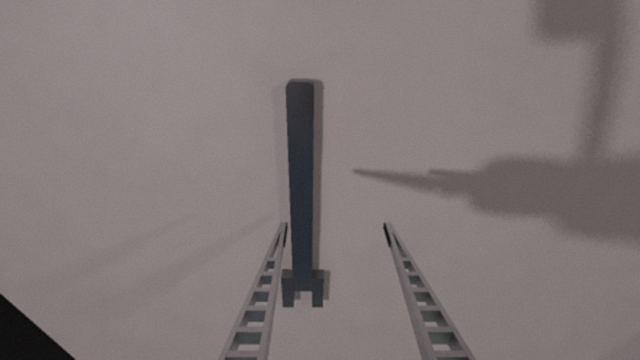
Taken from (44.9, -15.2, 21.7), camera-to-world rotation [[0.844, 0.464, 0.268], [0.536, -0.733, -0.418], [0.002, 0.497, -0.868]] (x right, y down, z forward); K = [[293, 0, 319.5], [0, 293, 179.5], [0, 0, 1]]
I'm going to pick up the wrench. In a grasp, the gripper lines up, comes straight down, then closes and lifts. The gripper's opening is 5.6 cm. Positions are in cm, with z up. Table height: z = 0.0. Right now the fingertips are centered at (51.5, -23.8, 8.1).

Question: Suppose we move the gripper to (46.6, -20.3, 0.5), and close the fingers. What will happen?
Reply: It swings in the fingers, since they grip too far from its center of mass.
